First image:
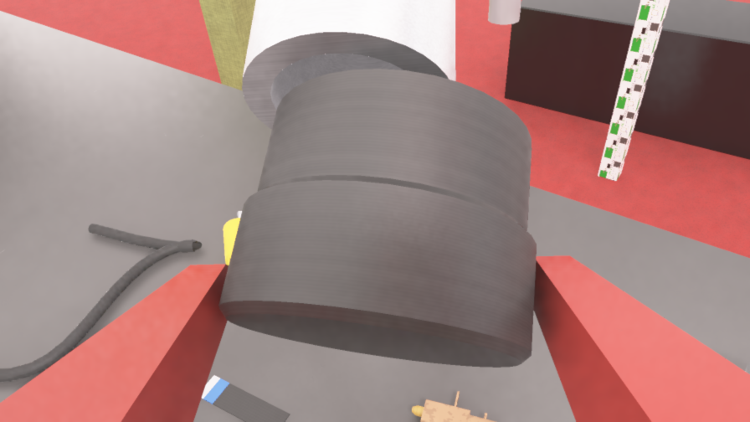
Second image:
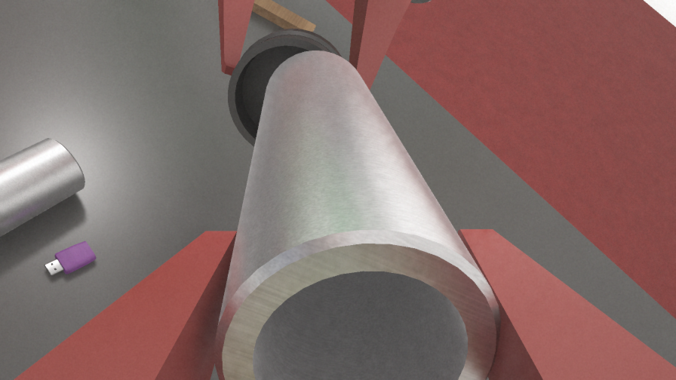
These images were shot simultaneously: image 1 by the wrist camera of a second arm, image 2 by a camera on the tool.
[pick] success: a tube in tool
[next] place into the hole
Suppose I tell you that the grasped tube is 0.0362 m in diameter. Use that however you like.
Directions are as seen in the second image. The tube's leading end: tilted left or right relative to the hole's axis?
Left
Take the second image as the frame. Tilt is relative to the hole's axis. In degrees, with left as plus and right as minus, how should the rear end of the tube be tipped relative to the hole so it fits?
+4°
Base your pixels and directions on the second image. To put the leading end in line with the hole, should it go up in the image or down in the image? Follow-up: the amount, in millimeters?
Down, 0.1 mm
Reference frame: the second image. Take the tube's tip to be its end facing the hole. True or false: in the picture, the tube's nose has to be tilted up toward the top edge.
False
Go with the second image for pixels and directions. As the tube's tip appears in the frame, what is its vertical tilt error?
Tip tilted up
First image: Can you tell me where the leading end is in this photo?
(349, 103)
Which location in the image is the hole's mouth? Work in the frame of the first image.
(401, 144)
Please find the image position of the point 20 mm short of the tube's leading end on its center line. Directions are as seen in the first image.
(356, 12)
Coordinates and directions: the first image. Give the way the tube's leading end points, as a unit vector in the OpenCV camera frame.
[-0.05, 0.93, -0.37]
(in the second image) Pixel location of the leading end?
(316, 103)
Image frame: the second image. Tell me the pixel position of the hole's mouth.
(288, 100)
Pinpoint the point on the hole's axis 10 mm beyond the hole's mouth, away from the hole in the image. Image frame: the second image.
(285, 106)
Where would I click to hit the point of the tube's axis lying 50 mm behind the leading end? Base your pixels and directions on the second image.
(325, 153)
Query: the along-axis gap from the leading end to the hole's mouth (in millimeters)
4.6 mm
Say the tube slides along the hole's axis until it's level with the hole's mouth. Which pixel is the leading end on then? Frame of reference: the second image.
(316, 100)
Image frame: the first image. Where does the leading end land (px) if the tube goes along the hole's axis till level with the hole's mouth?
(344, 127)
